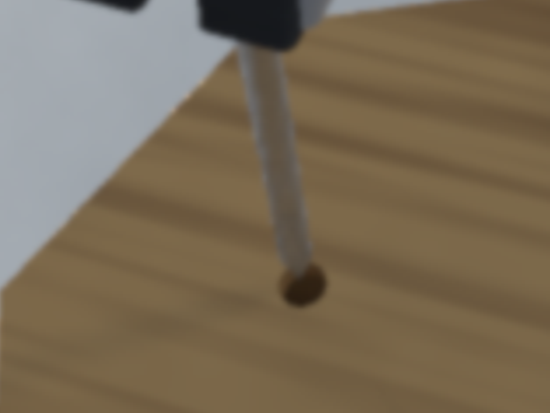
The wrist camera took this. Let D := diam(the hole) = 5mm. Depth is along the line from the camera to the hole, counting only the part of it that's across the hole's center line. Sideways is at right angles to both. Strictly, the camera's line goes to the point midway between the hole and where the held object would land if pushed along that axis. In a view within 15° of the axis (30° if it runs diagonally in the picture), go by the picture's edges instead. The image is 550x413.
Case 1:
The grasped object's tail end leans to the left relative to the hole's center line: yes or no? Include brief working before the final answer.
Tip at (299, 275)
30 mm back along its center line: (270, 115)
If it were straight, that would be at (229, 112)
The difference has a component of 36.5 px to the right
At about 12.37 px/mm, that's 36.5 / 12.37 = 3.0 mm
Its tail end leans asin(3.0 / 30) = 6° that way, so its tip points to the left
Answer: no
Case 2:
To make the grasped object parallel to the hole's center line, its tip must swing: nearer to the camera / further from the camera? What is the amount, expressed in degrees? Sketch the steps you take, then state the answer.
Tip at (299, 275)
30 mm back along its center line: (270, 115)
If it were straight, that would be at (229, 112)
The difference has a component of 18.3 px nearer to the camera
At about 10.58 px/mm, that's 18.3 / 10.58 = 1.7 mm
Its tail end leans asin(1.7 / 30) = 3° that way, so its tip points further from the camera
Answer: 3 deg nearer
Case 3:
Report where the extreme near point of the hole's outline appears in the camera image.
(311, 305)
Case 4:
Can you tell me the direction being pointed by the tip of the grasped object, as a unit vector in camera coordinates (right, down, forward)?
[0.11, 0.23, 0.97]
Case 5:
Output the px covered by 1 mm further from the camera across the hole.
8.9
